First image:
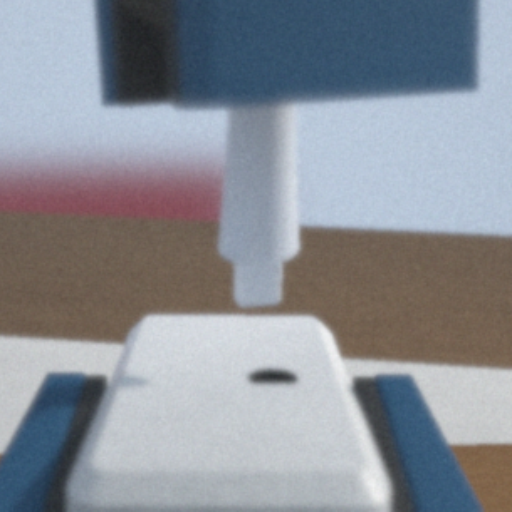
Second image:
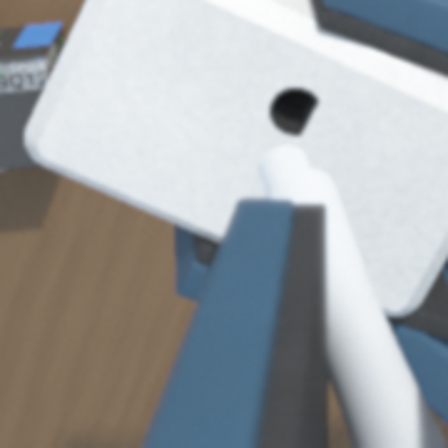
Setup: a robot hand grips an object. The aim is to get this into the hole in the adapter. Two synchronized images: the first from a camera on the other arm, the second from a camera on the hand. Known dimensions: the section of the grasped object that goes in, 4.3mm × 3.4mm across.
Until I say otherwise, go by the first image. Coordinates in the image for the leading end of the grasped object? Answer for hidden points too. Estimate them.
(257, 298)
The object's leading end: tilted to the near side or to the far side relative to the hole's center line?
Far side
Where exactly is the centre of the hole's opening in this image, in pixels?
(272, 377)
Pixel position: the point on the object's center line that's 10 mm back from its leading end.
(259, 206)
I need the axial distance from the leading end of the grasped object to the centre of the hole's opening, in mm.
7.7
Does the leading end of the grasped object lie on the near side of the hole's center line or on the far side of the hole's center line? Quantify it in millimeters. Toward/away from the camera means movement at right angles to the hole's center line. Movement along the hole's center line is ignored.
0.1 mm to the near side
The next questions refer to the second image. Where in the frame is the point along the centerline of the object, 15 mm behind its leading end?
(332, 287)
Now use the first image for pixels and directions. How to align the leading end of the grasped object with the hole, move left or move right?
Right
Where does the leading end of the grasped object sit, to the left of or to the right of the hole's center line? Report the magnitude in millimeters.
1.5 mm left
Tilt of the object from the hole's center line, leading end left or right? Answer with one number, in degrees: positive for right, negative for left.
-1
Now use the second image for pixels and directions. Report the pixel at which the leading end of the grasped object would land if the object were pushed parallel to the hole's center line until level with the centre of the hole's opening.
(288, 125)
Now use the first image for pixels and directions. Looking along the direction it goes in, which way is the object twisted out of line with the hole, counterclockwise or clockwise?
It's twisted 9° counterclockwise out of line.
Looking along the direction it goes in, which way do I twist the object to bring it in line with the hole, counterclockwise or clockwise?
Twist it 9° clockwise.
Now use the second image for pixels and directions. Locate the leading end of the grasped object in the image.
(282, 166)
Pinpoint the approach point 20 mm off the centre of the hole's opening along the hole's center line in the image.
(277, 228)
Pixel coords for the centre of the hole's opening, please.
(295, 111)
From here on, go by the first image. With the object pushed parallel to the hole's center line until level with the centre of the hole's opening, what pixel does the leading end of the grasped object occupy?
(256, 377)
